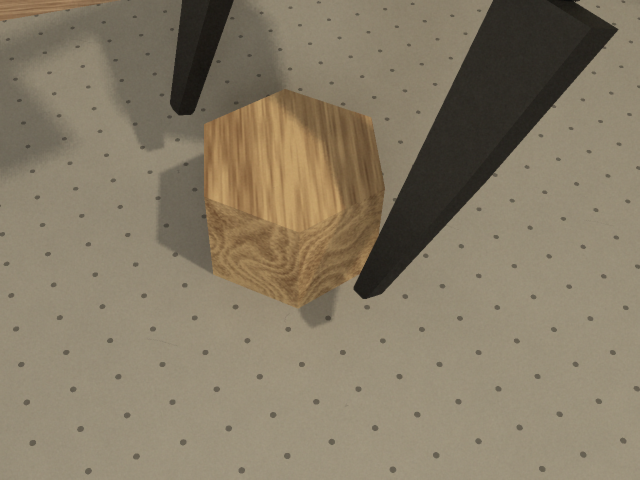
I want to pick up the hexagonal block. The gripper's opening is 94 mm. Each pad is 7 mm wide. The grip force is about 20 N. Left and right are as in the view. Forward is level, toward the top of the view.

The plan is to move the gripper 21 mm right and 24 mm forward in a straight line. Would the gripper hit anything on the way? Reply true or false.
false
